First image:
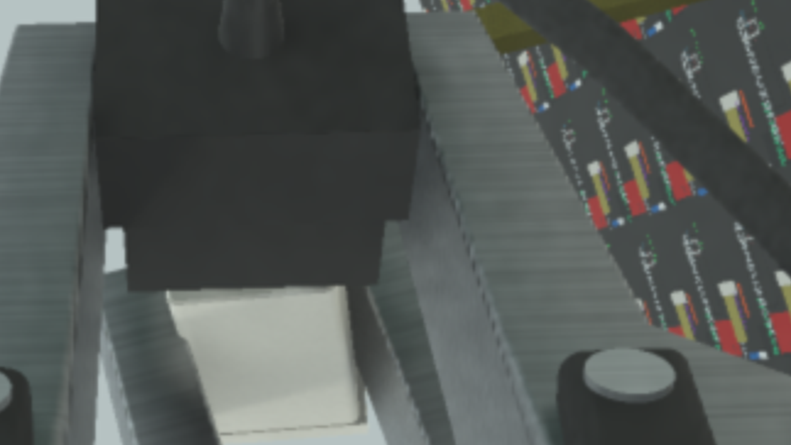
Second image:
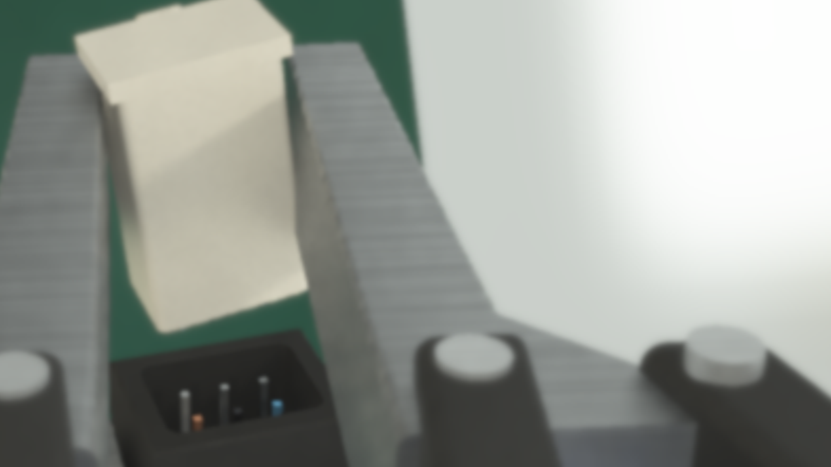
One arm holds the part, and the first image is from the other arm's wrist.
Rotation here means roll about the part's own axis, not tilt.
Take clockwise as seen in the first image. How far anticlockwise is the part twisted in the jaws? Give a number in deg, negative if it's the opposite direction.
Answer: -16

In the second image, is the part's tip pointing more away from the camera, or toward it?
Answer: Away
